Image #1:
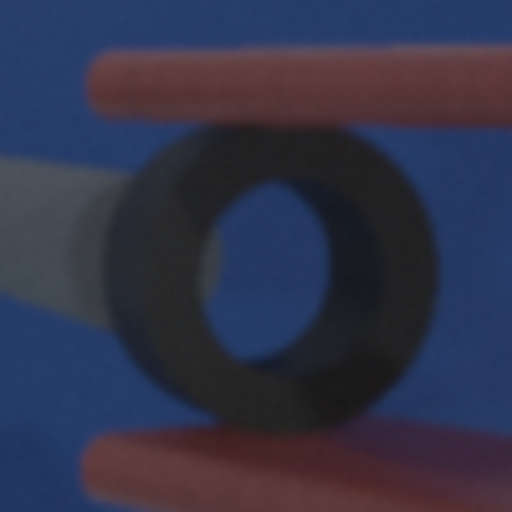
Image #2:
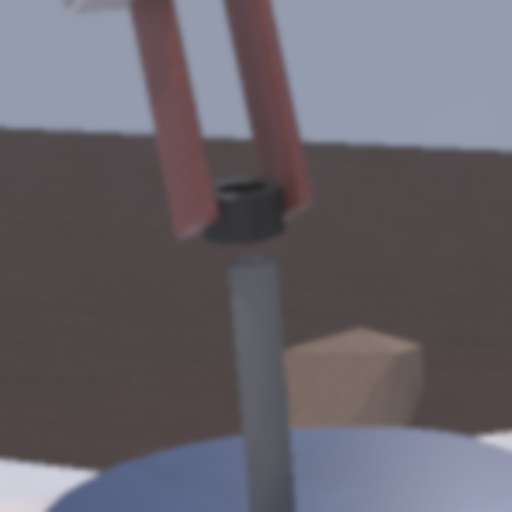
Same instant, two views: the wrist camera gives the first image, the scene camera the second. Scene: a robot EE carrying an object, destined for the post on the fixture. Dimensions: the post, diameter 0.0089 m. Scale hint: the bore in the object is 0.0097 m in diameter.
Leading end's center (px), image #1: (243, 267)
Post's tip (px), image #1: (145, 257)
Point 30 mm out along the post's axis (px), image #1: (343, 305)
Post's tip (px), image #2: (252, 261)
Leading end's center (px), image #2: (244, 233)
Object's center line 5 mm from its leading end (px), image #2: (242, 208)
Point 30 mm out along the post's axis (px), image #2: (240, 105)
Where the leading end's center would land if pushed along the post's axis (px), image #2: (246, 257)
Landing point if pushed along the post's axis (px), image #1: (215, 261)

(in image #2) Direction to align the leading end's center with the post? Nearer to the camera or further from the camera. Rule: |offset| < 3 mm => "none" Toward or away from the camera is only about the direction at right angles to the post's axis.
Nearer

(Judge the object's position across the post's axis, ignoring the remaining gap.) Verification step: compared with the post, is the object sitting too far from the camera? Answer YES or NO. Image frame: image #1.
YES

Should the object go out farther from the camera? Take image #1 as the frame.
No
